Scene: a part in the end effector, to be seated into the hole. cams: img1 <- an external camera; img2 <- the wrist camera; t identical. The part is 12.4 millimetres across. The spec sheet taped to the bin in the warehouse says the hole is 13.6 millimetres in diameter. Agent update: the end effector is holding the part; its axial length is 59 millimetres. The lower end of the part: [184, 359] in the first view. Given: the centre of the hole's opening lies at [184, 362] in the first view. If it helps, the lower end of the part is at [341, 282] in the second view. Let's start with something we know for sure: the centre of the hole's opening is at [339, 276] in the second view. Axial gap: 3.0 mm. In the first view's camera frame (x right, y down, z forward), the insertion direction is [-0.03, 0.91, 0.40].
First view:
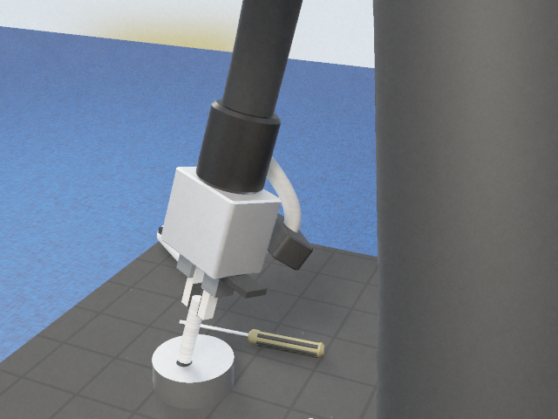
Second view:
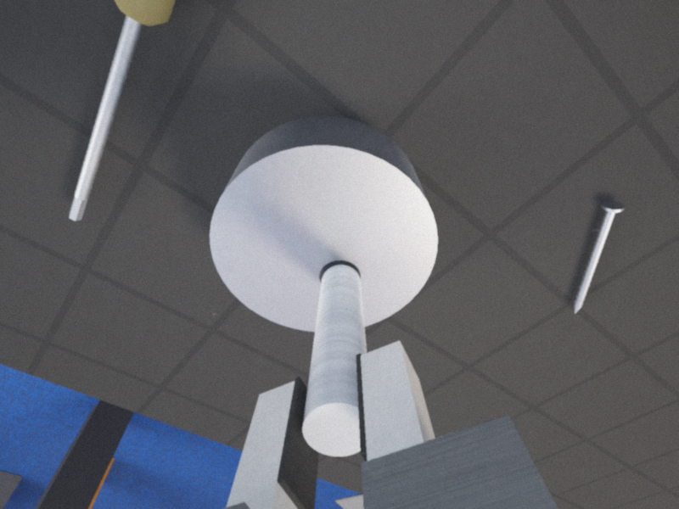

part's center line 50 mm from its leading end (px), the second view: [338, 395]
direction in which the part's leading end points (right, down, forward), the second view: [0.01, -0.37, 0.93]
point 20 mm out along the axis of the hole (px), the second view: [340, 321]
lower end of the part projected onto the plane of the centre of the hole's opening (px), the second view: [341, 276]
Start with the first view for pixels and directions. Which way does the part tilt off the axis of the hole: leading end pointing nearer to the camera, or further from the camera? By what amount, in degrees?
nearer, 3°
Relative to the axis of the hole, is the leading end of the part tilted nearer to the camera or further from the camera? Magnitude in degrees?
nearer, 3°
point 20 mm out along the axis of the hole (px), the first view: [183, 342]
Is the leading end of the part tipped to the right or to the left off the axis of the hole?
left
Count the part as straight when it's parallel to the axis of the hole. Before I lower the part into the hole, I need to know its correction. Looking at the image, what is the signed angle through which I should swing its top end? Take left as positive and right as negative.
14°
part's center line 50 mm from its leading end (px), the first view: [197, 307]
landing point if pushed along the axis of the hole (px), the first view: [184, 362]
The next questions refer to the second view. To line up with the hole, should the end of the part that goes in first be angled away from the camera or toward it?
toward
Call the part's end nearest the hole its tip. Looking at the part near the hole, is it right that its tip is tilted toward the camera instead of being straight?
No
